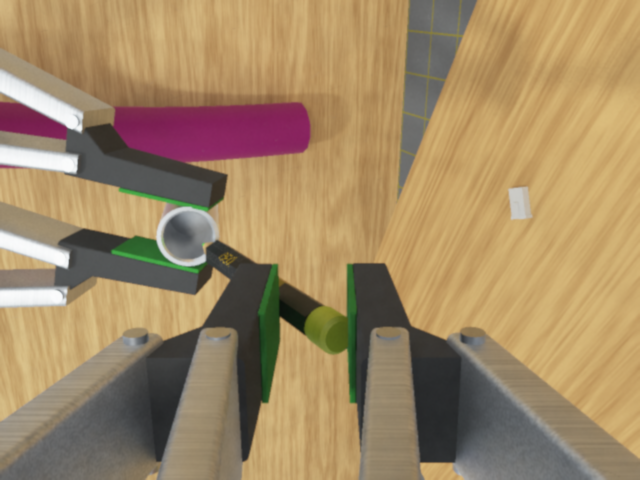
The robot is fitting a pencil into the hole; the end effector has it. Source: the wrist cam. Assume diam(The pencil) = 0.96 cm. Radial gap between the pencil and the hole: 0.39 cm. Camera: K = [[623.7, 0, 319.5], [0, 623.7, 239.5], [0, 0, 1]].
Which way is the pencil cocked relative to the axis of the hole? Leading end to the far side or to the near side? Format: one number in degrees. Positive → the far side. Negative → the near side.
+3
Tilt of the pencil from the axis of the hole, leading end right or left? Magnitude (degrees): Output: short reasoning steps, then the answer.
Leading end at [203, 244]
50 mm back along its center line: [263, 284]
If it were straight, that would be at [201, 293]
The difference has a component of 61.2 px right
At about 3.54 px/mm, that's 61.2 / 3.54 = 17.3 mm
Its rear end leans asin(17.3 / 50) = 20° that way, so its leading end points left
Final answer: 20° left
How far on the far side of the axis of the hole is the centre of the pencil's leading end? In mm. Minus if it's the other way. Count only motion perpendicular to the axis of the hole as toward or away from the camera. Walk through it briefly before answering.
Leading end at [203, 244], hole at [188, 236]
Gap along the axis ≈ 0.3 mm
Pushed straight in, it lands at [203, 244]
Its miss has a component of 6.0 px to the far side
Scale that way ≈ 2.71 px/mm
Offset = 6.0 / 2.71 = 2.2 mm
Final answer: +2.2
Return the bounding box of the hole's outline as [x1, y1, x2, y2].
[163, 212, 213, 260]
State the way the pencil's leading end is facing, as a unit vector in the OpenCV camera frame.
[-0.50, -0.23, 0.84]
